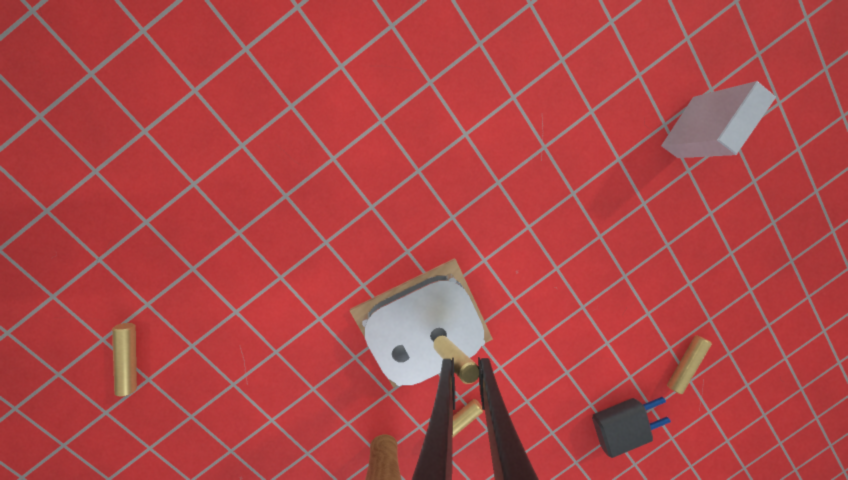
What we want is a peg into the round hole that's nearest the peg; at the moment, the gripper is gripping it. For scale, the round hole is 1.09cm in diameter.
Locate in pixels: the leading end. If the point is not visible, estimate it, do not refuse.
[441, 343]
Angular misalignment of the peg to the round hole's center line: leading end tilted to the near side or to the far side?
far side
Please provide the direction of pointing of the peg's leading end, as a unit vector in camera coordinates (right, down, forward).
[-0.26, -0.01, 0.97]
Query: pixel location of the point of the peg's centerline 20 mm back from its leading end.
[452, 355]
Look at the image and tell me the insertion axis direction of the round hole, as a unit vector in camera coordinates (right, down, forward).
[-0.10, -0.20, 0.97]
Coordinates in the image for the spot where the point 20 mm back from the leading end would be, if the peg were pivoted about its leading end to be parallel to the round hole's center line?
[446, 362]
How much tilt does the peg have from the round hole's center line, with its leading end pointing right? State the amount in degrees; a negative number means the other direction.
-12
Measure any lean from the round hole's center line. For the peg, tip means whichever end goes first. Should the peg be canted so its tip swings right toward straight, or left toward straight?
Right
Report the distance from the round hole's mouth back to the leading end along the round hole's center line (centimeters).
1.07 cm
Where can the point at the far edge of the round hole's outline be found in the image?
[440, 343]
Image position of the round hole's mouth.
[438, 335]
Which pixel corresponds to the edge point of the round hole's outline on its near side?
[436, 328]
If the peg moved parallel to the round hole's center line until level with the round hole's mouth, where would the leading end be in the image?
[438, 335]
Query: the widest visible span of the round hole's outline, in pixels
17 px
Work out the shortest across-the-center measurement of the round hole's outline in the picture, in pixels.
15 px
